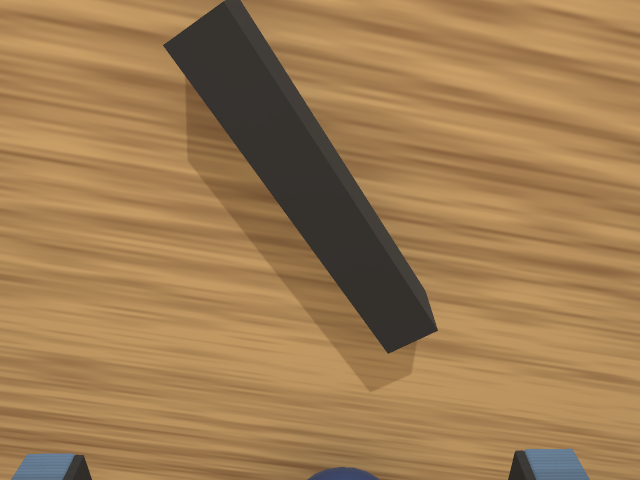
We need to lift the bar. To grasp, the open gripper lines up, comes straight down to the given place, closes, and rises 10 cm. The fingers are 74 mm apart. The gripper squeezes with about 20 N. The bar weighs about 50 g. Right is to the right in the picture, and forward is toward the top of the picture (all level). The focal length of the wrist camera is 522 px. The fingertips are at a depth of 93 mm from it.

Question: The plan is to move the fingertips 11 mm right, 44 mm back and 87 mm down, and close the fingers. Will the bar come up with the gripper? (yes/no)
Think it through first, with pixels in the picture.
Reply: Open fingertips: (238, 348) and (441, 346)
Their height above the table: 17 mm
Way in: clear.
The fingers overlap it by 7 mm from their tips.
They only catch its edge, so the first finger pushes it aside.
Answer: no
